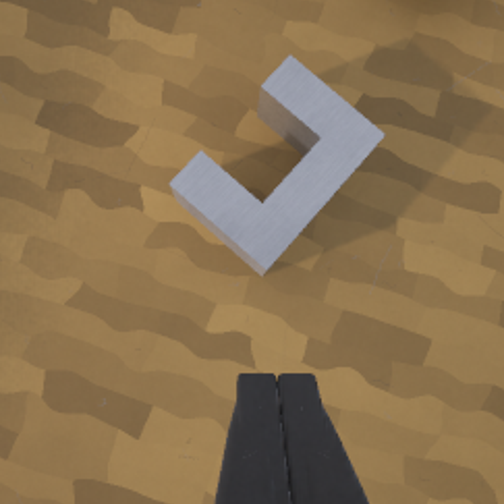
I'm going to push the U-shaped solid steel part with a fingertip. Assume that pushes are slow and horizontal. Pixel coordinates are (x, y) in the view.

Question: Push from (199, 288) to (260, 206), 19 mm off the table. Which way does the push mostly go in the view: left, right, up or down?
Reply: up

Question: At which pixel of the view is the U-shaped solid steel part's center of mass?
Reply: (282, 176)

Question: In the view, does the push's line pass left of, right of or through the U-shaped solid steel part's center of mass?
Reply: Through it

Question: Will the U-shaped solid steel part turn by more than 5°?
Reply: No
